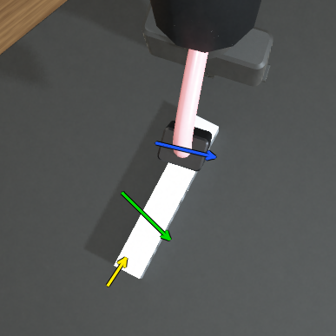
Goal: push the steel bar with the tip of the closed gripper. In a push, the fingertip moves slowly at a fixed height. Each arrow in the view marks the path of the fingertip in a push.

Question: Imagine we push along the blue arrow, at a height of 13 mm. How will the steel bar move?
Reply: It slides, and turns clockwise by about 25° (seen from above).
